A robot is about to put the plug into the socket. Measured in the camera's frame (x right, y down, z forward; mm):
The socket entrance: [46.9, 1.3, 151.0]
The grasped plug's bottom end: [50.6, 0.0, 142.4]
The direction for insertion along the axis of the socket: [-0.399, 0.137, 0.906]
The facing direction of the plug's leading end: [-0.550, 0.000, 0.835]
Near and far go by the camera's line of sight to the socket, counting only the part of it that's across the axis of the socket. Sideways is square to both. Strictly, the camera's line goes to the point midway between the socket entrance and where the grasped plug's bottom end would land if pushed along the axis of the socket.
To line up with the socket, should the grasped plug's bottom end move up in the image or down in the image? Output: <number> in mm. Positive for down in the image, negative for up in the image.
0.0

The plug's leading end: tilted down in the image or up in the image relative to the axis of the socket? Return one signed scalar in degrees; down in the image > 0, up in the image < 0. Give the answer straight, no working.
-9

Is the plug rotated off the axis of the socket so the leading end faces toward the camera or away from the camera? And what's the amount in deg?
8 degrees toward
